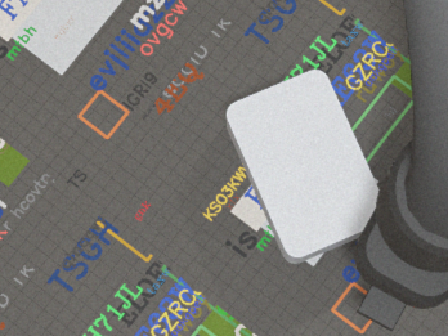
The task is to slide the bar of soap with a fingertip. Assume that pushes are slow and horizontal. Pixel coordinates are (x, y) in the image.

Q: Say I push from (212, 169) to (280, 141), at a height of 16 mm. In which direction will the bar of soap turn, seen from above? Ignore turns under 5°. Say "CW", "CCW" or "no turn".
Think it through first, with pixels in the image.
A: In the image, it goes mostly right.
The center of mass is at (305, 167).
The push's line passes above the center of mass.
Pushing right, above the center of mass, turns it clockwise.
Answer: CW
